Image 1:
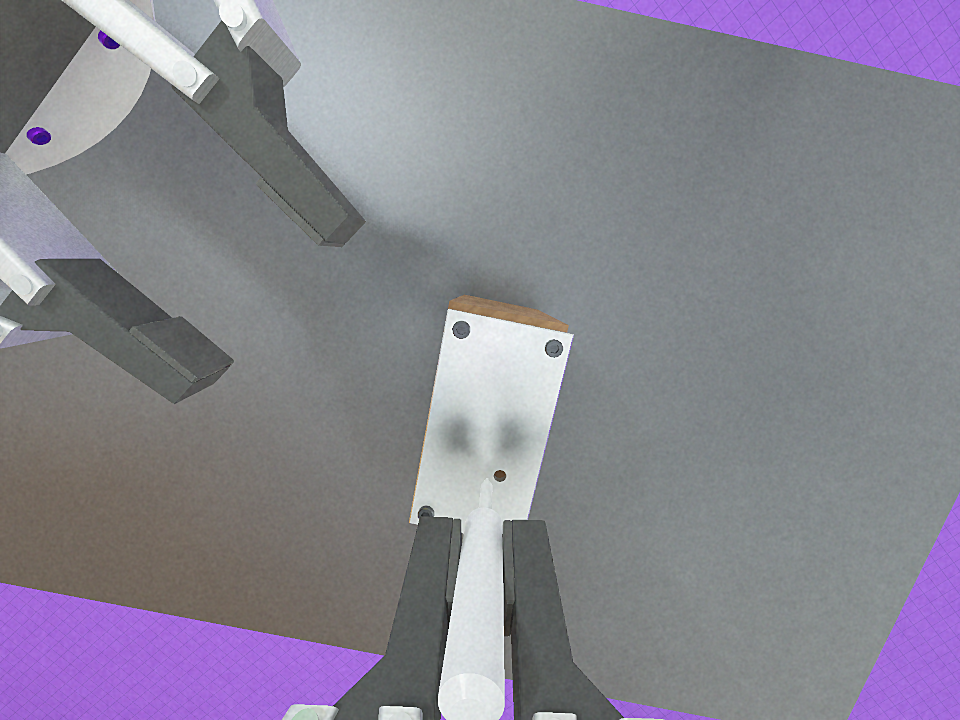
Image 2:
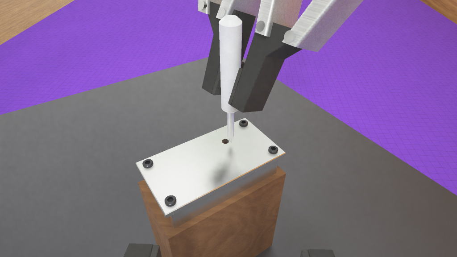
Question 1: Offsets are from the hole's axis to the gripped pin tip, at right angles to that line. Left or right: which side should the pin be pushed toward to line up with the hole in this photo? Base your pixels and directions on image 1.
right
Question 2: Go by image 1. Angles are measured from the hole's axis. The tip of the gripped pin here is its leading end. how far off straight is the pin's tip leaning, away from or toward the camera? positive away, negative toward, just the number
+3°
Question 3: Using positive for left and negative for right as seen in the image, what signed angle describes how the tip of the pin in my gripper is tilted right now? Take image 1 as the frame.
-2°
